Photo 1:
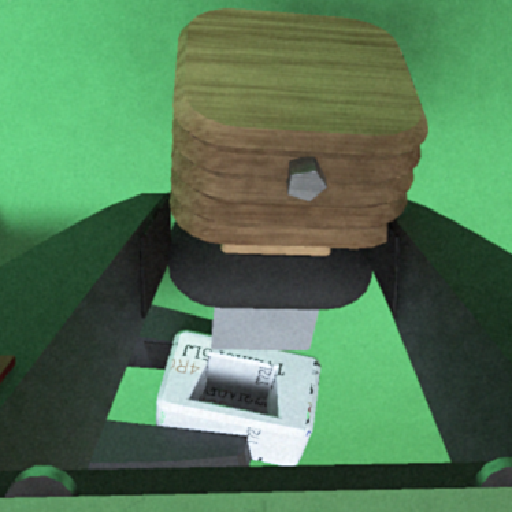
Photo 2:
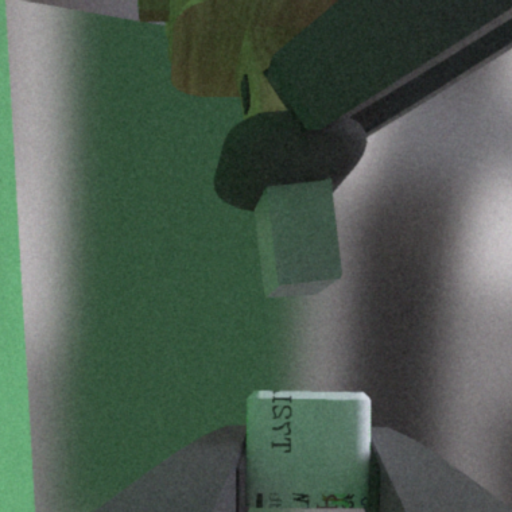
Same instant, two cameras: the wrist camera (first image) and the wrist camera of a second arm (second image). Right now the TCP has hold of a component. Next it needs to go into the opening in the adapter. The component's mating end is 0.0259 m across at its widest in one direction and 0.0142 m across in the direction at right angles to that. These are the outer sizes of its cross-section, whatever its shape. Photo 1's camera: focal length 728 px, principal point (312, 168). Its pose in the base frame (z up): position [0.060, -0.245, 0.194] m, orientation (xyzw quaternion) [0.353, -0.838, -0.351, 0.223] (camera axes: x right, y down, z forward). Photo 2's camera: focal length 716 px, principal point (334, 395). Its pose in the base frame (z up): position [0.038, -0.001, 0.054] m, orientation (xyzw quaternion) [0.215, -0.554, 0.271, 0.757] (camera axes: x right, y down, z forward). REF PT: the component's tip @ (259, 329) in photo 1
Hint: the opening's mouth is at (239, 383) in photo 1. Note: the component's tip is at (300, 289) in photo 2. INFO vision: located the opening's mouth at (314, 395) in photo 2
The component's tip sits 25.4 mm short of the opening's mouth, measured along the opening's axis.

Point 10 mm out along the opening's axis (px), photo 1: (242, 367)
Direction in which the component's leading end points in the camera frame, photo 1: [-0.14, 0.77, 0.63]
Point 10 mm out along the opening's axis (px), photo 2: (315, 353)
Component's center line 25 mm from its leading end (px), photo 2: (287, 185)
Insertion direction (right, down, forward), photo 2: [-0.01, 1.00, -0.04]
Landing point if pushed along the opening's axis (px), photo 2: (298, 395)
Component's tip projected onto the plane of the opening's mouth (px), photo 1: (248, 372)

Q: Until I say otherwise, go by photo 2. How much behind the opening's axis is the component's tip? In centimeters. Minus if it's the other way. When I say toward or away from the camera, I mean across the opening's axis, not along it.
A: 0.20

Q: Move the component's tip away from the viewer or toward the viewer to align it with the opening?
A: Toward

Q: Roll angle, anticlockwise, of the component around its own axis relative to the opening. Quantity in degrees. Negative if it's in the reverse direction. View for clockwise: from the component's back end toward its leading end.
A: 12

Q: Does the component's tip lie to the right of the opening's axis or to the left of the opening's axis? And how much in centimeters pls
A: Left, 0.38 cm

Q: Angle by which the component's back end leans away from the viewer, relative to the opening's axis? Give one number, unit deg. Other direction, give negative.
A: -3

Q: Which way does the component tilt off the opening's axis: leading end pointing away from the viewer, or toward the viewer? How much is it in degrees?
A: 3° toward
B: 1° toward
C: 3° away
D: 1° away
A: C

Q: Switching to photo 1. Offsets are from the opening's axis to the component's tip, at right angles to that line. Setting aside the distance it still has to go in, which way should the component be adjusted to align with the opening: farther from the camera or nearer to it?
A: Nearer

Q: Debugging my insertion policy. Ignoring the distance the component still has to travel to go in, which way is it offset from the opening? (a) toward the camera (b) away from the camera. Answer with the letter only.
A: b
